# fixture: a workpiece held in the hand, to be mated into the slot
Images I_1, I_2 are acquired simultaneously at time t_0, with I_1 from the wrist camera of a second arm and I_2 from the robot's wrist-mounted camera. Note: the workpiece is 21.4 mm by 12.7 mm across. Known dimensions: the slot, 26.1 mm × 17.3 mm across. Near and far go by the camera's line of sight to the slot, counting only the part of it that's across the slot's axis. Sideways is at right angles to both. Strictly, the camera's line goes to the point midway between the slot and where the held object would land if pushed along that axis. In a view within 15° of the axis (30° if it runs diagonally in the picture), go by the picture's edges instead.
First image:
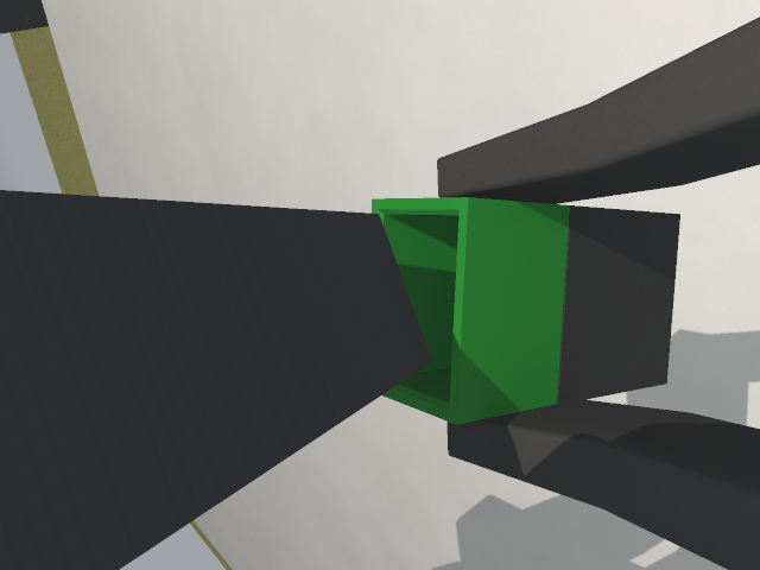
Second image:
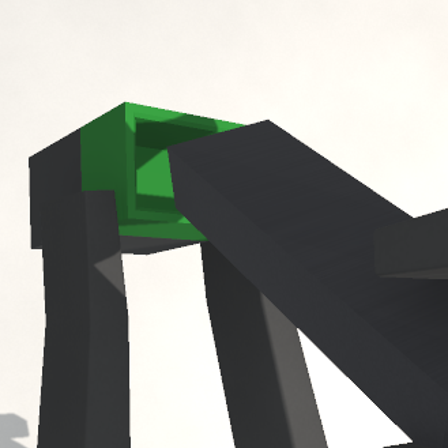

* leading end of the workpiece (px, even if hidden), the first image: (367, 301)
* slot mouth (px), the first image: (411, 303)
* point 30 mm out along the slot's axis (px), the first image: (217, 312)
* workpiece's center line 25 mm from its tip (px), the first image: (278, 326)
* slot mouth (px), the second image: (197, 169)
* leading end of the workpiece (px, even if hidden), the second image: (220, 162)
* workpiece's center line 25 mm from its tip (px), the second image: (287, 217)
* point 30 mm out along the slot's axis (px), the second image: (288, 136)
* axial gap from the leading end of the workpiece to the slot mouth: 7.9 mm
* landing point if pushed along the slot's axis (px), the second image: (199, 170)
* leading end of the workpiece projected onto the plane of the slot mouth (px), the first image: (411, 299)
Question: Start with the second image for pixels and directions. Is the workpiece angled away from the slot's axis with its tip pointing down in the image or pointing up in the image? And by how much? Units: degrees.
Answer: 30° up
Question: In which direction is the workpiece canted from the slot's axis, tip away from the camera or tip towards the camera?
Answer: away
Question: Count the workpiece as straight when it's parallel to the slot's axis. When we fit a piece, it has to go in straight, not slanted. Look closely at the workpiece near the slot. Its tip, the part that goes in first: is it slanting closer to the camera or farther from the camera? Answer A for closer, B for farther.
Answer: B
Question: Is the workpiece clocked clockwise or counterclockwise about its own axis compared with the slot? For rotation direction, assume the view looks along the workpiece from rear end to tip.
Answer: counterclockwise
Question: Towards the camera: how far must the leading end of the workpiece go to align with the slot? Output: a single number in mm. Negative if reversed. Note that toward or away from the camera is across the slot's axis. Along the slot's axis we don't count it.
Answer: 0.4
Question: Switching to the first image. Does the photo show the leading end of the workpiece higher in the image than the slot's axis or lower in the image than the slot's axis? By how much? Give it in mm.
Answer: 0.5 mm higher
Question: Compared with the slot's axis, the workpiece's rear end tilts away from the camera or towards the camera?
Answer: towards
